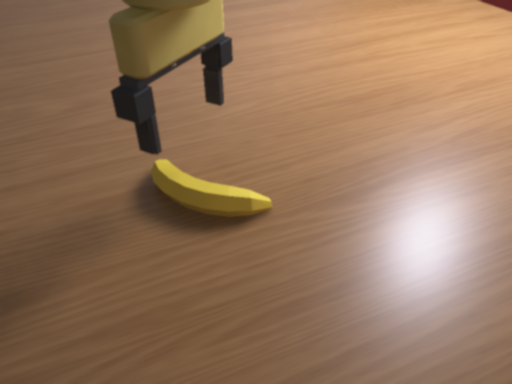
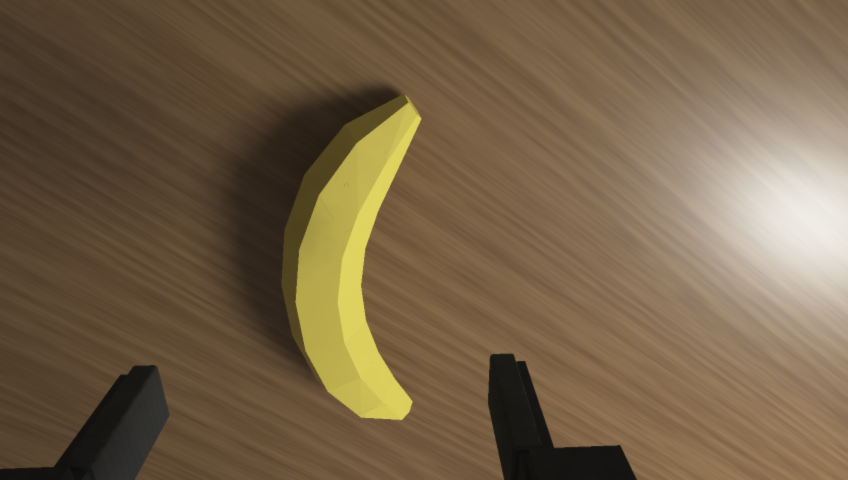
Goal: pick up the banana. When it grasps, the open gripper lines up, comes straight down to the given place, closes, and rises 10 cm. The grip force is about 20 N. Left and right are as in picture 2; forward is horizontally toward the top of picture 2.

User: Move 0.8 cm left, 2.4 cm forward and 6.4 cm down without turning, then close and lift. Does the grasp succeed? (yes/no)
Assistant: yes

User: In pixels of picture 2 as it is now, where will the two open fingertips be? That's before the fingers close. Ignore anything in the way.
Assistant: (199, 205) and (438, 199)

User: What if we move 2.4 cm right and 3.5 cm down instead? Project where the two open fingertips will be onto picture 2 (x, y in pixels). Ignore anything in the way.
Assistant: (292, 311) and (552, 303)

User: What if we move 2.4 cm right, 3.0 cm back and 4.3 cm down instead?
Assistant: (303, 376) and (537, 368)

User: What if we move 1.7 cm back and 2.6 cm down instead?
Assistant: (209, 380) and (473, 371)

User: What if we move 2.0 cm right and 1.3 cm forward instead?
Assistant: (242, 344) and (575, 334)

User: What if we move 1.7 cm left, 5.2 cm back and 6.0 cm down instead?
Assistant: (206, 398) and (415, 391)

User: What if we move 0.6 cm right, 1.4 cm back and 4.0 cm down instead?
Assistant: (239, 343) and (486, 335)

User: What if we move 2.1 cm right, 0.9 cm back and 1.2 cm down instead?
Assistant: (267, 384) and (557, 374)
